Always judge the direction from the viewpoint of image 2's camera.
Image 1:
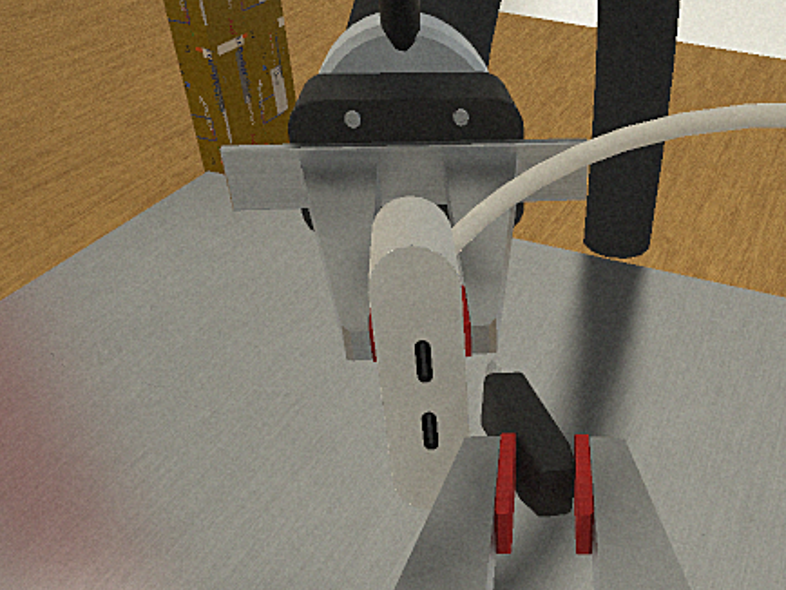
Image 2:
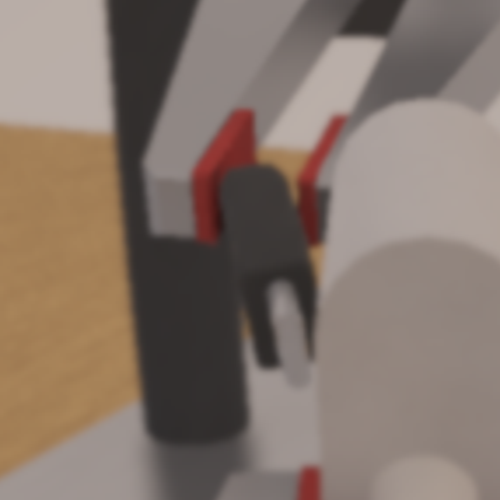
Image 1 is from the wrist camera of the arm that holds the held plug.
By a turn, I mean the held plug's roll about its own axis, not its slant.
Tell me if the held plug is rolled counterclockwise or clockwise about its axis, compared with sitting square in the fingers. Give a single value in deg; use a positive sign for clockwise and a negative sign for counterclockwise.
-7
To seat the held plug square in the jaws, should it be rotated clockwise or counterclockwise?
Clockwise
